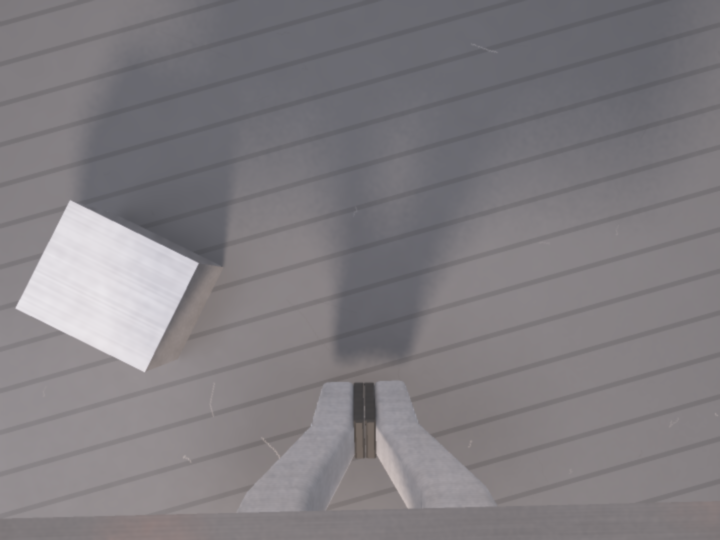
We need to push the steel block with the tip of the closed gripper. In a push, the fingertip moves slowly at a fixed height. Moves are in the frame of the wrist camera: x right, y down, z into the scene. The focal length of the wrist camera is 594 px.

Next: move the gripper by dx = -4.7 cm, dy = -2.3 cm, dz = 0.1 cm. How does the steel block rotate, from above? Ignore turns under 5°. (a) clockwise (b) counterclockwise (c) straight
c

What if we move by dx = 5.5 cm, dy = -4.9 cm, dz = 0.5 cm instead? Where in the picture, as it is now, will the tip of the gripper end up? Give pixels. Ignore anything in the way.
(576, 205)
